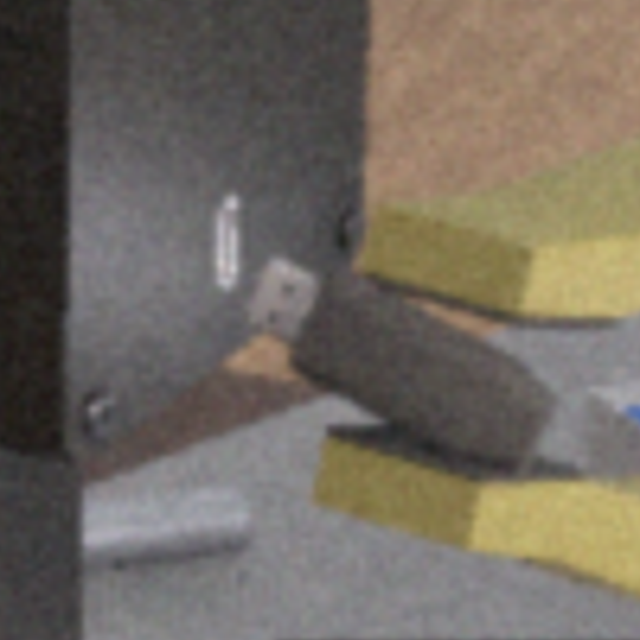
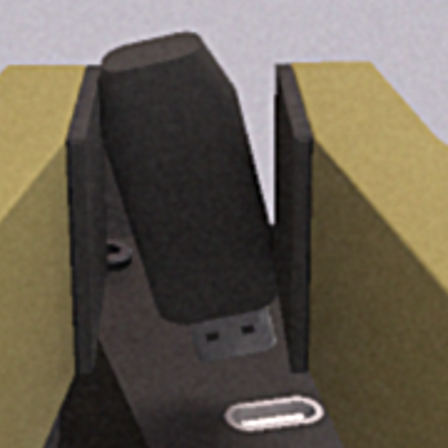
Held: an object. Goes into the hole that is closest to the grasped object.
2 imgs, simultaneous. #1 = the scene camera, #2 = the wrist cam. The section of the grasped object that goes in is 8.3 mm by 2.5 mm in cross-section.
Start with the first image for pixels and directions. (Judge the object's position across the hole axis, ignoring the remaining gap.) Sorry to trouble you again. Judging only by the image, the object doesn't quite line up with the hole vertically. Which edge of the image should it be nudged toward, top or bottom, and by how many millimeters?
Top, 4.4 mm
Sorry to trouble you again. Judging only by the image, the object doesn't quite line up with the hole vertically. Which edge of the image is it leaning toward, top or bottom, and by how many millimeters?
Bottom, 4.4 mm
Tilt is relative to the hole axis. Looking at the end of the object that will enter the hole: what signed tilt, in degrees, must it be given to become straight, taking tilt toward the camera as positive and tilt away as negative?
-8°
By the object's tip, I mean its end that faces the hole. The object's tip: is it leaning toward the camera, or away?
toward
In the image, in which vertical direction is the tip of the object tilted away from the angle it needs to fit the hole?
Up
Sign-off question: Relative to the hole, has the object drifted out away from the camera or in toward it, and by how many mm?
In toward the camera, 2.7 mm
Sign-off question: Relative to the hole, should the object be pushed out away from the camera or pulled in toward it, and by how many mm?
Out away from the camera, 2.7 mm
